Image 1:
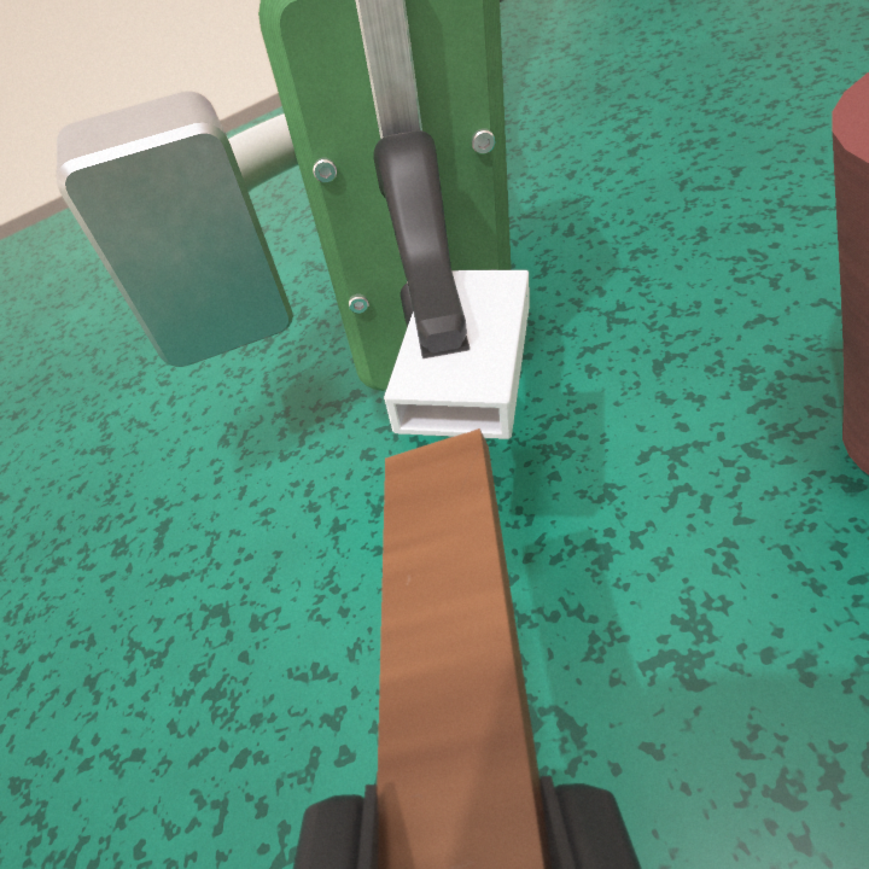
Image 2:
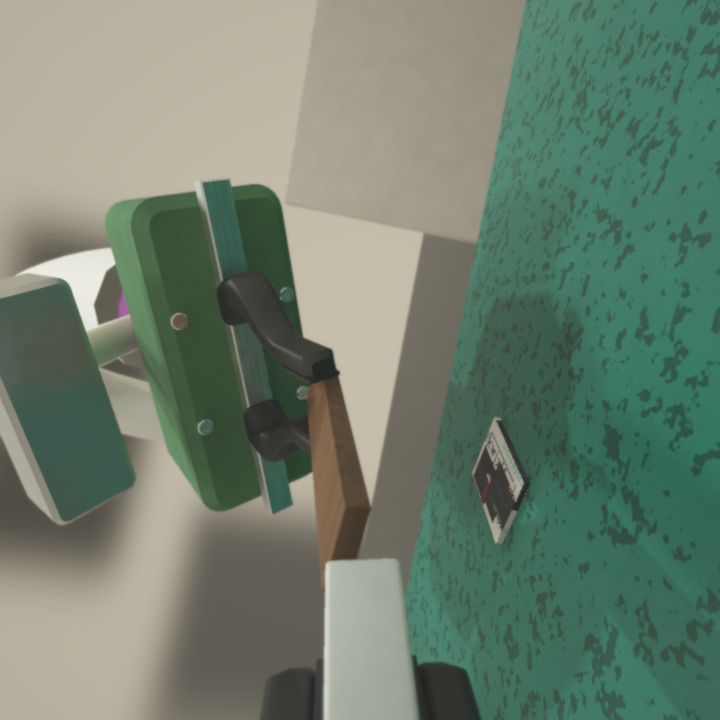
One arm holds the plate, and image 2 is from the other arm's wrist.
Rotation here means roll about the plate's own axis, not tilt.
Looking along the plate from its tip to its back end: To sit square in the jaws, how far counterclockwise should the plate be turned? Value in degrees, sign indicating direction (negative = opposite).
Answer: 21

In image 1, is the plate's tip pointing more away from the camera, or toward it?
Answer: Away

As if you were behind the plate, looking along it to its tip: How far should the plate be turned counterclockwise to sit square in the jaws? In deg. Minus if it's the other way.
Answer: -21

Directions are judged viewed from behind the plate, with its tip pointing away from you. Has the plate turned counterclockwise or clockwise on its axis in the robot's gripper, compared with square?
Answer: Counterclockwise
